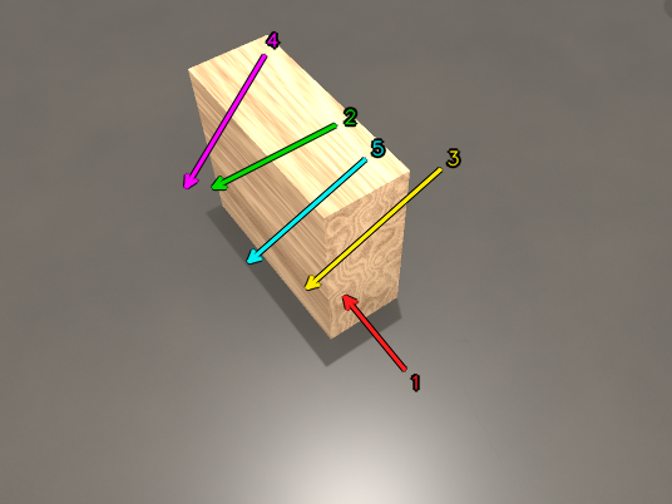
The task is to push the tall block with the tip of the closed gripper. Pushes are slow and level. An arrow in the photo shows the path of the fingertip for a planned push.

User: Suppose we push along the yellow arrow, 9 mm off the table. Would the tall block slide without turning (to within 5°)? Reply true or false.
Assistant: false
